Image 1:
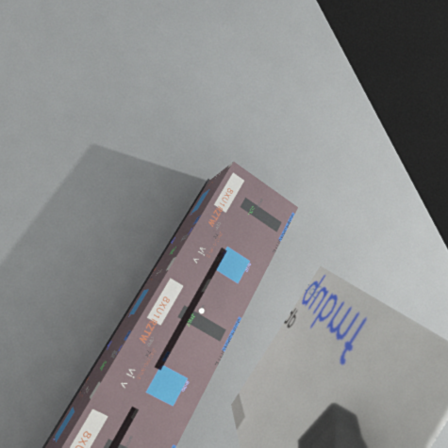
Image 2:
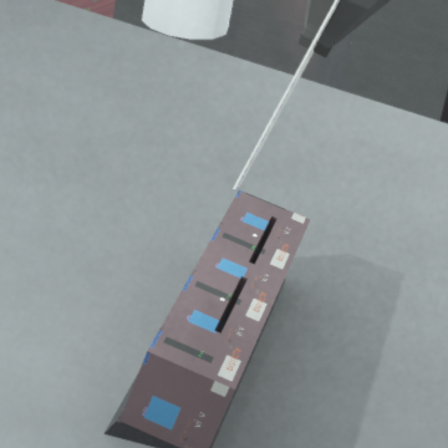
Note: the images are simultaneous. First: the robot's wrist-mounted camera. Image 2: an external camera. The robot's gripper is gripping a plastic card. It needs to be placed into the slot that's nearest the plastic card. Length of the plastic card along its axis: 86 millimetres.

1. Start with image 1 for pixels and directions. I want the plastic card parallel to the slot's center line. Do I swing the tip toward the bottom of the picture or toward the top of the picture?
Down
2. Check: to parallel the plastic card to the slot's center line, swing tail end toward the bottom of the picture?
No
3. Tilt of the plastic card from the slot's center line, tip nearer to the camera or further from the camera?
Further
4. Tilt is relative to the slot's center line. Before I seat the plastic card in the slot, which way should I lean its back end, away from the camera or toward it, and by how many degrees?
Away from the camera, by 14 degrees.
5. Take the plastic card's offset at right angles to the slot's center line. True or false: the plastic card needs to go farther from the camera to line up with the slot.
False
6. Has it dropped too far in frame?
Yes
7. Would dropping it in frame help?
No
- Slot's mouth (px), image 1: (192, 305)
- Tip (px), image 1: (277, 335)
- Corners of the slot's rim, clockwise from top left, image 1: (221, 247), (227, 250), (160, 370), (154, 367)
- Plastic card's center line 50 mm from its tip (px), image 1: (319, 404)
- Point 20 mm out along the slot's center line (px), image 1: (207, 304)
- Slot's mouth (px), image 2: (231, 303)
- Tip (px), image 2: (237, 186)
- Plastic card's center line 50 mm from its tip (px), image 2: (296, 78)
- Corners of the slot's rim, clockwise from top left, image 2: (241, 276), (247, 278), (221, 333), (214, 330)
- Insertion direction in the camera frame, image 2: [-0.27, 0.79, 0.55]
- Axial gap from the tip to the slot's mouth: 50.8 mm
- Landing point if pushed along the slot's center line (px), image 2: (196, 286)
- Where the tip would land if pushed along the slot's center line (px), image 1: (223, 330)
